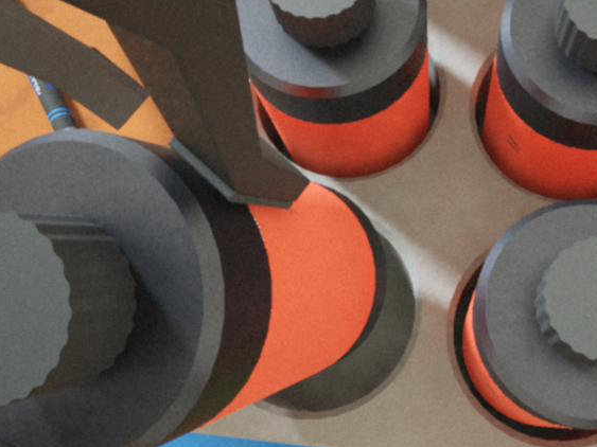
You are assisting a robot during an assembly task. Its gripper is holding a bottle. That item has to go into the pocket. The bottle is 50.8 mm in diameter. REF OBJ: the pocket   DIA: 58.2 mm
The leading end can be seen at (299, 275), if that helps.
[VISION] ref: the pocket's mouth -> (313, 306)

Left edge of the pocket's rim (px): (211, 306)
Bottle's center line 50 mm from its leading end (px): (189, 286)
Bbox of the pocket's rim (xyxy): [211, 210, 414, 411]
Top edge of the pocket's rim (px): (317, 209)
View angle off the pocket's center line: 14°
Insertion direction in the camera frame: [0.01, 0.27, 0.96]
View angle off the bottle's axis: 25°
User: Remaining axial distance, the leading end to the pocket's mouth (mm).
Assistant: Can't tell exactly when looking along the axis: about 0 to 19 mm. A look from the side would settle it.
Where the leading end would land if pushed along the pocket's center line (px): (308, 285)
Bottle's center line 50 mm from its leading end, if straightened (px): (247, 221)
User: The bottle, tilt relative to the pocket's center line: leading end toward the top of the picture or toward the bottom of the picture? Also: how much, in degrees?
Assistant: Up, 14°
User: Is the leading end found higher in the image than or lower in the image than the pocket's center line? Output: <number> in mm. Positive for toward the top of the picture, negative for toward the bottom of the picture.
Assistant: 6.3
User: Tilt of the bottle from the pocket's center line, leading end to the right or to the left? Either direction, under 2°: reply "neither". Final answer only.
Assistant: Right
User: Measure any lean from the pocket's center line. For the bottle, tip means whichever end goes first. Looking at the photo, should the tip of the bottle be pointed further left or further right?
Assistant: It should be pointed further left.
